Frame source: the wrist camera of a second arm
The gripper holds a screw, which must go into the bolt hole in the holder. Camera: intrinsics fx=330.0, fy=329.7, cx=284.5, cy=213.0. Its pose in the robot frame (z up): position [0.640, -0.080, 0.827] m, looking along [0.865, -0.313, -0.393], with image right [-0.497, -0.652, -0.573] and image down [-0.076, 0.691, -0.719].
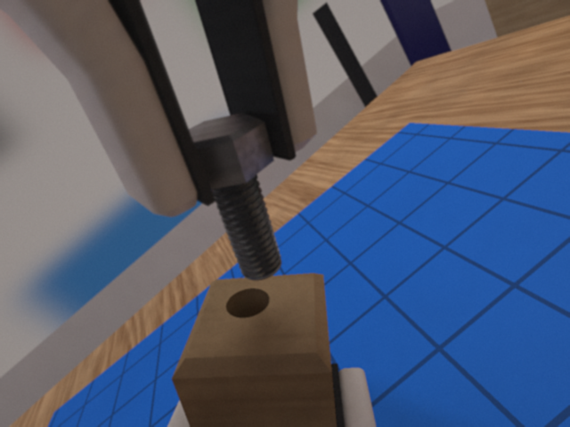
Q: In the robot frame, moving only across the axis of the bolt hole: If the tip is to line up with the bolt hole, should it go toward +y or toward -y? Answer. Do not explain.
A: +y
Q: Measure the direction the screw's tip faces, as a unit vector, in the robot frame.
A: [0.26, 0.28, -0.92]
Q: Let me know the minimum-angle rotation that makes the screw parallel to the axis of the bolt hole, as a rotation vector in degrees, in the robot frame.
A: [8, 1, 2]
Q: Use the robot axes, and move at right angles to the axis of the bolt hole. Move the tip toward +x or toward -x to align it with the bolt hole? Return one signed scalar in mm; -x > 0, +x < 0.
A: -4.3
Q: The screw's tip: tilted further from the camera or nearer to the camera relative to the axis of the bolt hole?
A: further
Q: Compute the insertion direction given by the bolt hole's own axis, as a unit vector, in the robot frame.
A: [0.23, 0.41, -0.88]
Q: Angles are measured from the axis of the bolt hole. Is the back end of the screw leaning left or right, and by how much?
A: Left, 6.7°
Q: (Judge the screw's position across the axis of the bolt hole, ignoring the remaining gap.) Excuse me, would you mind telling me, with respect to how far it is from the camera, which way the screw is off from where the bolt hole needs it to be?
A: Too near the camera
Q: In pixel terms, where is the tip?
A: (262, 266)
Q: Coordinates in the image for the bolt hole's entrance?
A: (247, 302)
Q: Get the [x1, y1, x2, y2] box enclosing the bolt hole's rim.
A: [226, 288, 269, 317]
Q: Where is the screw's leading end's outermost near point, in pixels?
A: (265, 279)
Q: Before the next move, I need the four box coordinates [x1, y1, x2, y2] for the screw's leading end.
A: [242, 253, 282, 281]
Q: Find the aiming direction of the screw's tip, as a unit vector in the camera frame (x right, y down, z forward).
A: [0.22, 0.84, 0.50]
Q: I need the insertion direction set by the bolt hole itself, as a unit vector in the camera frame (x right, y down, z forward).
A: [0.12, 0.90, 0.42]
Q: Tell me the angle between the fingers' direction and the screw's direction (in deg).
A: 0.0
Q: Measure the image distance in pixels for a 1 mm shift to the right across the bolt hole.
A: 4.9
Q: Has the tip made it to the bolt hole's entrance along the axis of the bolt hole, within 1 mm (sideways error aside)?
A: no
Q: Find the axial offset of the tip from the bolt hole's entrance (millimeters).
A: 9.8
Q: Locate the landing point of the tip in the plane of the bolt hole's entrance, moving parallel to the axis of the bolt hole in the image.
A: (269, 307)
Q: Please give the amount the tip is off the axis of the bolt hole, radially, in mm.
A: 5.1
